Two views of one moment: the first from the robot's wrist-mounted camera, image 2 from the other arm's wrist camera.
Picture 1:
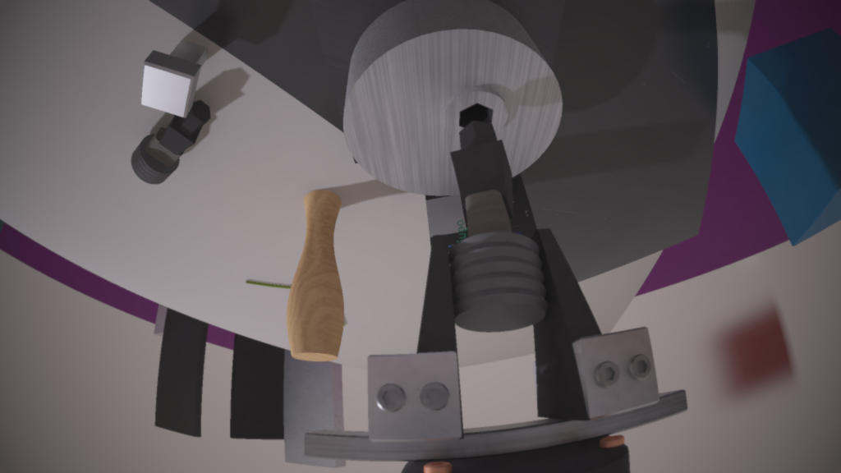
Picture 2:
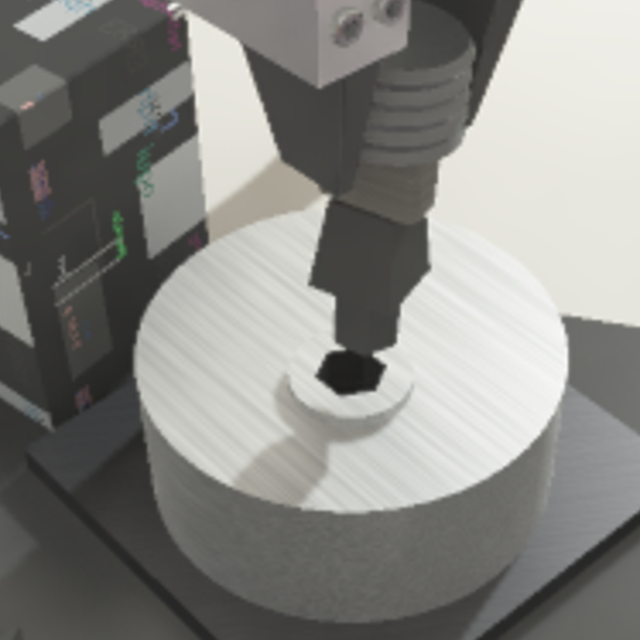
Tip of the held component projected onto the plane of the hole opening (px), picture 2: (364, 373)
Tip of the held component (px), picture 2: (364, 333)
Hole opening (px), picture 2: (351, 371)
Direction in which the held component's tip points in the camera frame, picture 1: [0.00, -0.87, 0.50]
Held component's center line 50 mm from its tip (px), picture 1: (495, 268)
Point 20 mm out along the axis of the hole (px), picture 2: (350, 296)

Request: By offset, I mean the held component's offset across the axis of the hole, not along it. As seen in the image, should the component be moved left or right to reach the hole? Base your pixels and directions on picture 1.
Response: Right
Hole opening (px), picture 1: (476, 117)
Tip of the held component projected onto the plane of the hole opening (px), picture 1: (472, 113)
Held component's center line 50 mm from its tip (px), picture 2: (383, 106)

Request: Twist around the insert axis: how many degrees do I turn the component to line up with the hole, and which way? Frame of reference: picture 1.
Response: 19°, clockwise

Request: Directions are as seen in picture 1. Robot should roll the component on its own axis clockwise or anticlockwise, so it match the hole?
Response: clockwise

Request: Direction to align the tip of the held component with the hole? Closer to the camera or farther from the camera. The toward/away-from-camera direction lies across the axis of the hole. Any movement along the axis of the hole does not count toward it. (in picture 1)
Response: Farther

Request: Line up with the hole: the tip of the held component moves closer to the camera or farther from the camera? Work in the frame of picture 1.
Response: Farther
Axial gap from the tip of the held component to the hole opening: 11 mm
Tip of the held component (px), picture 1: (478, 133)

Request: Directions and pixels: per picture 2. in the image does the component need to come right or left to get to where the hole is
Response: left

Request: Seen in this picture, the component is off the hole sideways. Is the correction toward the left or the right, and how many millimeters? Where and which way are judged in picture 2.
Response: Toward the left, 3 mm
